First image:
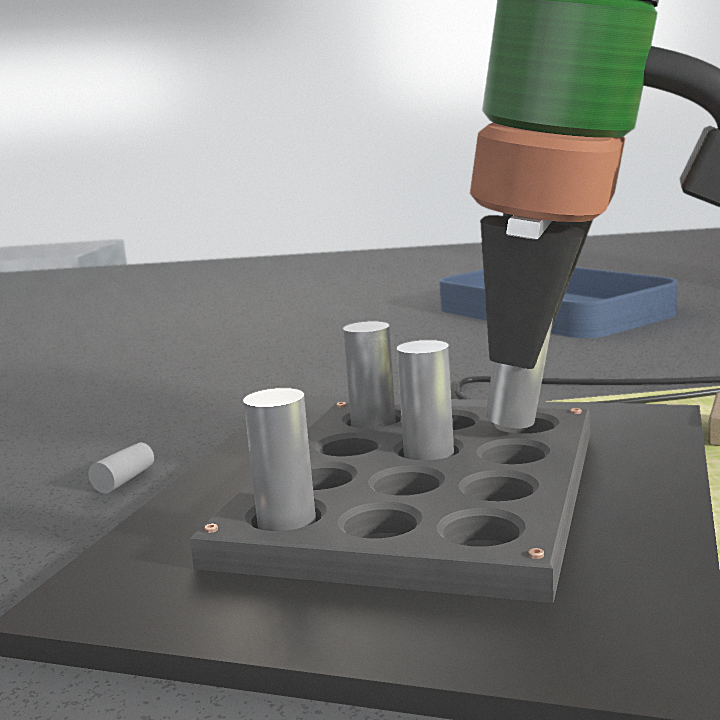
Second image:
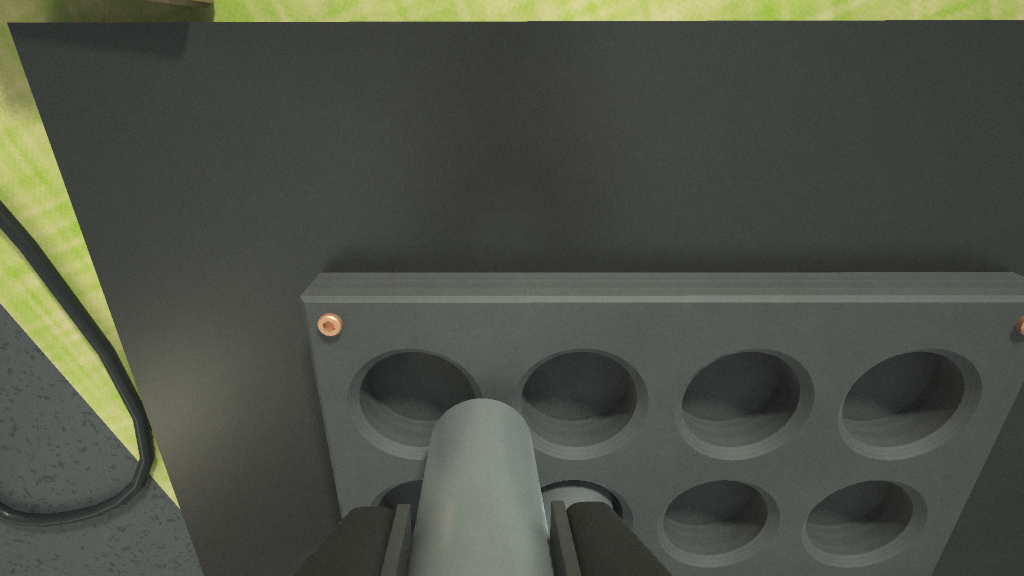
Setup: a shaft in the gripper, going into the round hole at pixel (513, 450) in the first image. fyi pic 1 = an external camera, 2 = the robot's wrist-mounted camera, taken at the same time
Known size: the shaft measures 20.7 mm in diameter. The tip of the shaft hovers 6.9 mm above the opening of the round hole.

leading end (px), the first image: (509, 417)
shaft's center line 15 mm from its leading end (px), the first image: (515, 384)
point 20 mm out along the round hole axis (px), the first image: (511, 403)
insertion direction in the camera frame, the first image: [0.08, 0.96, 0.25]
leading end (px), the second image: (481, 445)
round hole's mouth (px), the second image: (579, 407)
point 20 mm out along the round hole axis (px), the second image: (592, 477)
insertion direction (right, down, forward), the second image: [0.00, -0.42, 0.91]
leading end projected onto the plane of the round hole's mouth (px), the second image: (483, 423)
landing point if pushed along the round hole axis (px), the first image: (510, 432)

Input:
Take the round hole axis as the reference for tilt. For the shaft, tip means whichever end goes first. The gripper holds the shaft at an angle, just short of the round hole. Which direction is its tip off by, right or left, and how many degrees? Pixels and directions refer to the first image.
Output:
Left, 10 degrees

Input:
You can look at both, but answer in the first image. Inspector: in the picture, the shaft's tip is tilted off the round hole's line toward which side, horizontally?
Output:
Left

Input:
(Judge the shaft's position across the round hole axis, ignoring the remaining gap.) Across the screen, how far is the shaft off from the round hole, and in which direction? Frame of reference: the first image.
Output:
0.8 mm to the left

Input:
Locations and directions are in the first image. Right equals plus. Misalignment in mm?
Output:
-0.8 mm

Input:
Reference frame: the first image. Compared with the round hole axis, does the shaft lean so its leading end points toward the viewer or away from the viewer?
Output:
away

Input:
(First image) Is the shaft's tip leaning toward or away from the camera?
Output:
It's leaning away from the camera.

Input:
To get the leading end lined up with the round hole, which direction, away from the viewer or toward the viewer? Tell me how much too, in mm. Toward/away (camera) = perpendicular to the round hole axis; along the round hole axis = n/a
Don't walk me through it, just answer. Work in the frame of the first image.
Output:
21.0 mm toward

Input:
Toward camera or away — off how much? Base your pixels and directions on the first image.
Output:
21.0 mm away from the camera.
